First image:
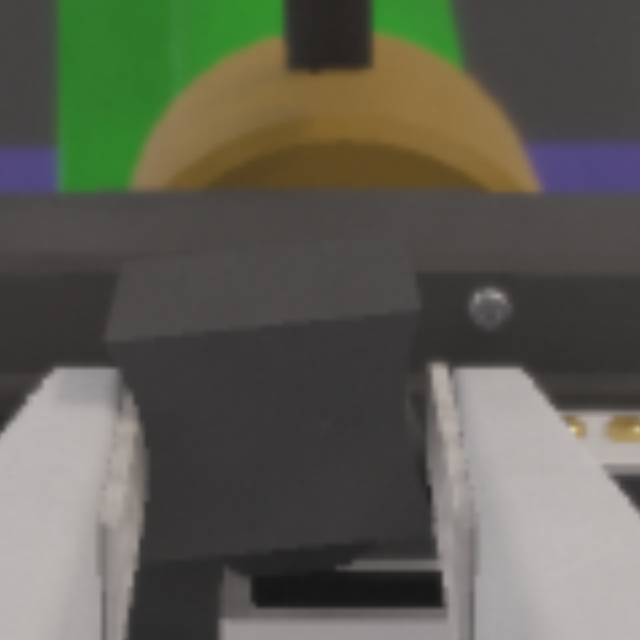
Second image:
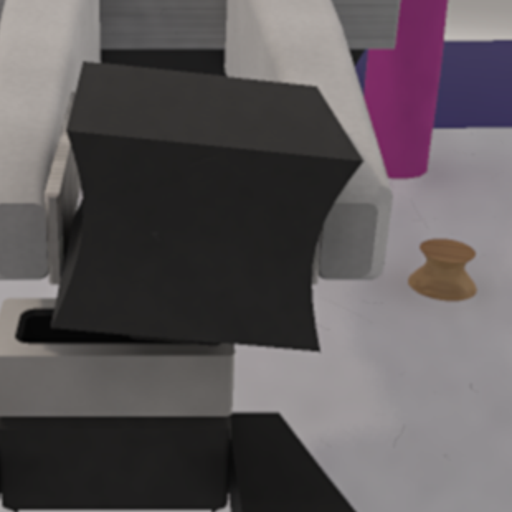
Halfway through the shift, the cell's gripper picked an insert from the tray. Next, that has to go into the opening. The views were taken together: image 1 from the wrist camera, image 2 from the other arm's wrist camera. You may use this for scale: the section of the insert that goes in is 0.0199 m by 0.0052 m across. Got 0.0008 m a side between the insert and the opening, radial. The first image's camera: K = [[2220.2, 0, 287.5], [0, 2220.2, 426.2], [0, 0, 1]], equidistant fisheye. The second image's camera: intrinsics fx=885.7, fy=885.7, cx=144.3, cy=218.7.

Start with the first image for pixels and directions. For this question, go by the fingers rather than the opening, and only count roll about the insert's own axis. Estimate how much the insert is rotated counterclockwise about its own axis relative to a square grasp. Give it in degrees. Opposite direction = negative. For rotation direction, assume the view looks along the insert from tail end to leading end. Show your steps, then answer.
Across its leading end, its midline runs from (244, 572) to (348, 562)
Square in the fingers, that would run from (244, 572) to (348, 562)
So it's rolled about 0°
=> 0
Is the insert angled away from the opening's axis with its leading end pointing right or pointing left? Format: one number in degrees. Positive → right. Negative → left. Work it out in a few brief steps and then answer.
Leading end at (296, 567)
20 mm back along its center line: (272, 365)
If it were straight, that would be at (296, 364)
The difference has a component of 24.0 px left
At about 11.13 px/mm, that's 24.0 / 11.13 = 2.2 mm
Its tail end leans asin(2.2 / 20) = 6° that way, so its leading end points right
=> 6
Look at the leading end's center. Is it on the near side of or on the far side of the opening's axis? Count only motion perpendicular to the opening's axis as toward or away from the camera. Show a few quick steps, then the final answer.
The first image: leading end at (296, 567), opening at (373, 589)
The second image: leading end at (174, 336), opening at (113, 325)
Let g be the gap along the axis, d the offset away from the first image's camera, and s the offset to the right in the first image
s ≈ -7.2 mm
In the first image it looks 1.9 mm out along the axis: 0.91 g + 0.42 d + 0.01 s = 1.9
In the second image it looks -1.4 mm out along the axis: 0.85 g - 0.52 d + 0.03 s = -1.4
Solving: g = 0.6 mm, d = 3.3 mm
=> far side
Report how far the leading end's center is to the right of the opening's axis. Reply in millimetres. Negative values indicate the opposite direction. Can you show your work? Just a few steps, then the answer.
Leading end at (296, 567), opening at (373, 589)
Gap along the axis ≈ 0.7 mm
Pushed straight in, it lands at (296, 574)
Its miss has a component of 77.6 px left
Scale that way ≈ 10.81 px/mm
Offset = 77.6 / 10.81 = 7.2 mm
=> -7.2
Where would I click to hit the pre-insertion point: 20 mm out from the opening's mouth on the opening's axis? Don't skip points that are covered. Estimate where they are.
(376, 384)
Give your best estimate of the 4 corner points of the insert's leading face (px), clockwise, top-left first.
(244, 567), (348, 556), (348, 568), (243, 578)
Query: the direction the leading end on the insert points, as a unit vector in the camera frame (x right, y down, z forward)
[0.11, 0.93, 0.35]
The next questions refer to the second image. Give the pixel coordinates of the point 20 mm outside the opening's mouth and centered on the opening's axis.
(110, 167)
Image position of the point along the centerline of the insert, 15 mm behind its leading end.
(191, 217)
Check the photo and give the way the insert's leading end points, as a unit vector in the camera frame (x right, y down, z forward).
[-0.11, 0.90, 0.41]
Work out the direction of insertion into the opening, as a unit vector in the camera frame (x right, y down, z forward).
[0.00, 0.91, 0.42]
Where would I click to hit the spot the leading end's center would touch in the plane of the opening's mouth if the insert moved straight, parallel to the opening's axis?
(174, 341)
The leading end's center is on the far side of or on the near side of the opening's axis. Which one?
near side
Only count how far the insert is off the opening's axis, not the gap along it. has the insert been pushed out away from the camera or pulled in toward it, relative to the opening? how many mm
pulled in toward the camera, 3.5 mm
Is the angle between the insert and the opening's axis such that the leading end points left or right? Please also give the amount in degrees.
left, 6°
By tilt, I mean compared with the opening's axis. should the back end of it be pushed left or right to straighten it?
left
